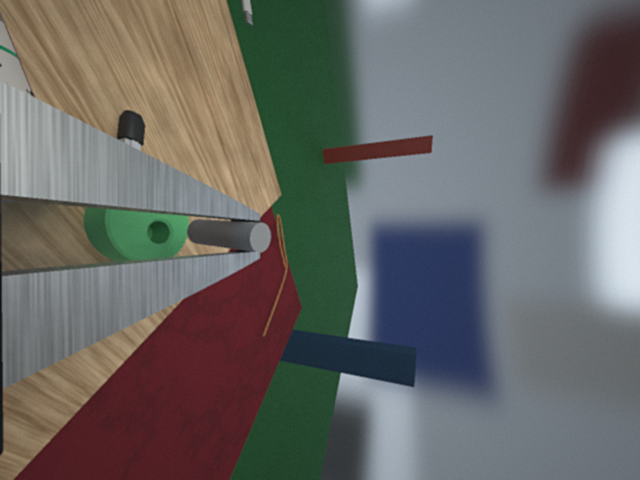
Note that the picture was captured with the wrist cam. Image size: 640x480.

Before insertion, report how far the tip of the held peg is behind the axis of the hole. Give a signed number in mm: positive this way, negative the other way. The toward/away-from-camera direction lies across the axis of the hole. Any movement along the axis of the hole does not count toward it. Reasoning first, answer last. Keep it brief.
Tip at [199, 231], hole at [160, 232]
Gap along the axis ≈ 42.8 mm
Pushed straight in, it lands at [158, 231]
Its miss has a component of 2.9 px toward the viewer
Scale that way ≈ 1.18 px/mm
Offset = 2.9 / 1.18 = 2.5 mm
Answer: -2.5
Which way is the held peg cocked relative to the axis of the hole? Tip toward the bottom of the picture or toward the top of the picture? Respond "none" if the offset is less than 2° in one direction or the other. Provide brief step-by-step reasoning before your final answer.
Tip at [199, 231]
50 mm back along its center line: [248, 236]
If it were straight, that would be at [256, 231]
The difference has a component of 5.0 px toward the bottom of the picture
At about 1.5 px/mm, that's 5.0 / 1.5 = 3.3 mm
Its tail end leans asin(3.3 / 50) = 4° that way, so its tip points toward the top of the picture
Answer: Up
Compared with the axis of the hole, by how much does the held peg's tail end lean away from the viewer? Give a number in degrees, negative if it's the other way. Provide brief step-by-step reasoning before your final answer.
Tip at [199, 231]
50 mm back along its center line: [248, 236]
If it were straight, that would be at [256, 231]
The difference has a component of 7.2 px toward the viewer
At about 0.89 px/mm, that's 7.2 / 0.89 = 8.1 mm
Its tail end leans asin(8.1 / 50) = 9° that way, so its tip points away from the viewer
Answer: -9
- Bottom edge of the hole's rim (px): [161, 244]
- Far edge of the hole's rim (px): [171, 232]
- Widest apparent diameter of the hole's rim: 23 px
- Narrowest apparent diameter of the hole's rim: 22 px
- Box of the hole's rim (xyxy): [149, 220, 171, 244]
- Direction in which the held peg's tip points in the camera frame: [-0.88, -0.08, 0.47]
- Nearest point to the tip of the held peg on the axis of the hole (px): [201, 232]
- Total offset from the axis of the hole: 2.5 mm
